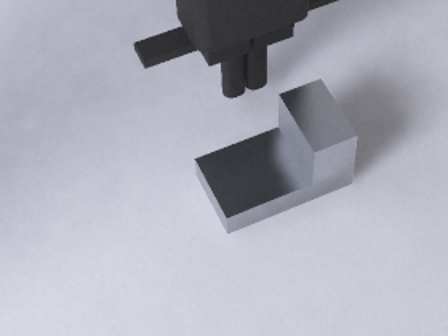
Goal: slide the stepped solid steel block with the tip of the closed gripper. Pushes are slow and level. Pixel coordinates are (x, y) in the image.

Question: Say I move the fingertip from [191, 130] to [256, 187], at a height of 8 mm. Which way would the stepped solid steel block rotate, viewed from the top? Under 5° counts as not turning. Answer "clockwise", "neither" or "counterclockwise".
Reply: counterclockwise
